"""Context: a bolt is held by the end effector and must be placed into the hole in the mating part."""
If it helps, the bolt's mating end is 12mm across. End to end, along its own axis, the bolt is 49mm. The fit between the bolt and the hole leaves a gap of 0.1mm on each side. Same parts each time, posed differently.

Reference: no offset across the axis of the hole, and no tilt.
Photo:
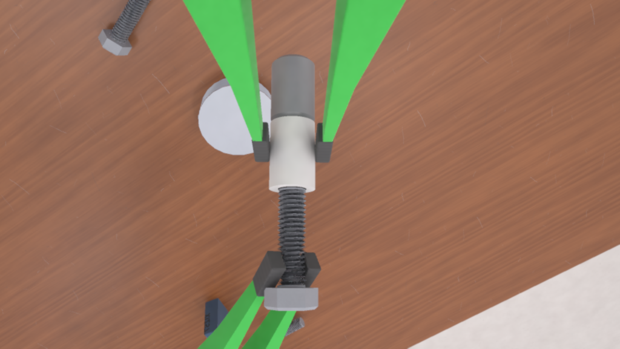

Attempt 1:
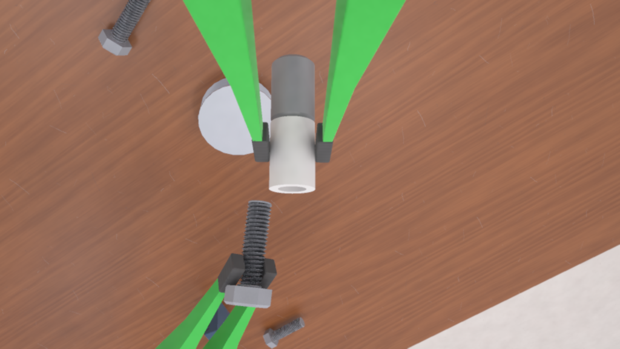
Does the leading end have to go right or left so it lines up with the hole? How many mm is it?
14 mm right
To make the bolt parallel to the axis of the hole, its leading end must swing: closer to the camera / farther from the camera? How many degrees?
2° closer
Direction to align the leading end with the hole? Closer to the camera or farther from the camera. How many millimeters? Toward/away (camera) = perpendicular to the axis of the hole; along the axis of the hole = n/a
32 mm closer
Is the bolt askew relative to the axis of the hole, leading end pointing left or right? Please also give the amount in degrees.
6° right

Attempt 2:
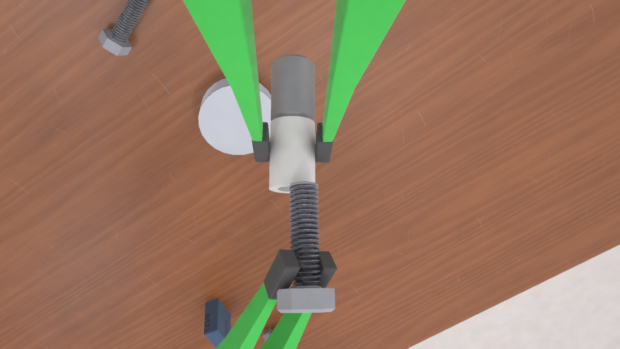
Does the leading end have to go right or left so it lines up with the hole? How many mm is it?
5 mm left
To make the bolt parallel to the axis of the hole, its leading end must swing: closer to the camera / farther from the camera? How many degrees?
3° closer
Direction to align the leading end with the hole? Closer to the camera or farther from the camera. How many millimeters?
11 mm farther
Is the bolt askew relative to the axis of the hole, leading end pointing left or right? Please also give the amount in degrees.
1° left

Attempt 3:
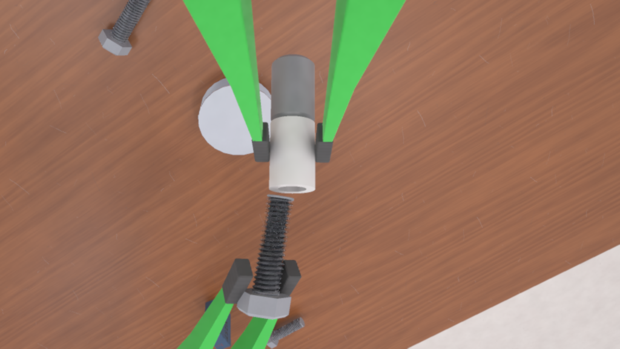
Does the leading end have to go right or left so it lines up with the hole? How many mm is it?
5 mm right
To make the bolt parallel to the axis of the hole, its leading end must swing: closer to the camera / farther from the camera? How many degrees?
7° farther
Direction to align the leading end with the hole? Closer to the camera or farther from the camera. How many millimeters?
1 mm closer
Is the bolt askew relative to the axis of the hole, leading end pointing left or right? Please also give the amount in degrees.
8° right

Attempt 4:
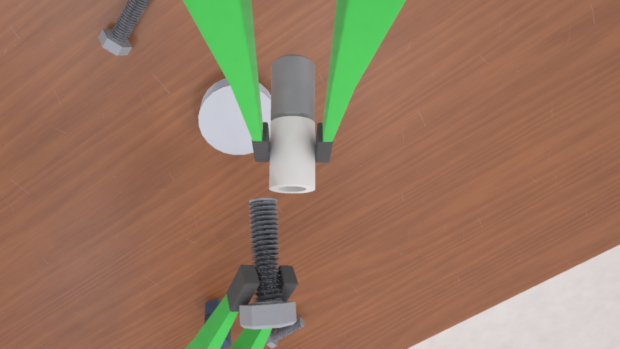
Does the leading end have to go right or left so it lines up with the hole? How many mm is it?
12 mm right
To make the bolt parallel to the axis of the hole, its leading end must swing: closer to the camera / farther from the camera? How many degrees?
0°
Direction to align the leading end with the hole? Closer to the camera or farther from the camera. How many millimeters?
6 mm farther
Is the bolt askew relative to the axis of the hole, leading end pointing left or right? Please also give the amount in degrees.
4° left

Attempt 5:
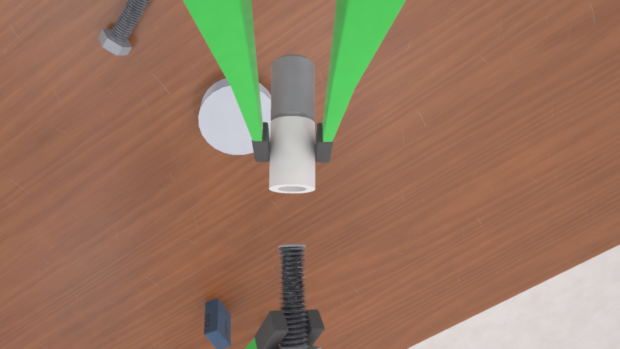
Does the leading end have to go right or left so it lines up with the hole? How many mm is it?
0 mm
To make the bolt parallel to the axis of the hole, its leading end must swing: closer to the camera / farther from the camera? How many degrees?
0°
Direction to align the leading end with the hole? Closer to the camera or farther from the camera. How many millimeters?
2 mm closer
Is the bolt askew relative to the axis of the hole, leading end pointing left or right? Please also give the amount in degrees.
1° left

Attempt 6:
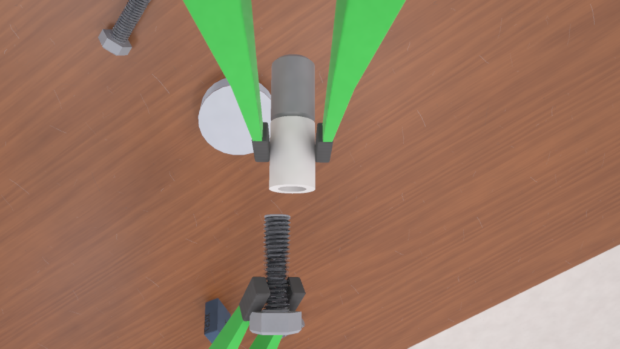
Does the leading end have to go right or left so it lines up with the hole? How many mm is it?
6 mm right
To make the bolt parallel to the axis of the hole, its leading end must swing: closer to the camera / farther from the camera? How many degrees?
0°
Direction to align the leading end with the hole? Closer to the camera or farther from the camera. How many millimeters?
10 mm closer
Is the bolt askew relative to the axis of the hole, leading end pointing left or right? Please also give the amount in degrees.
0°
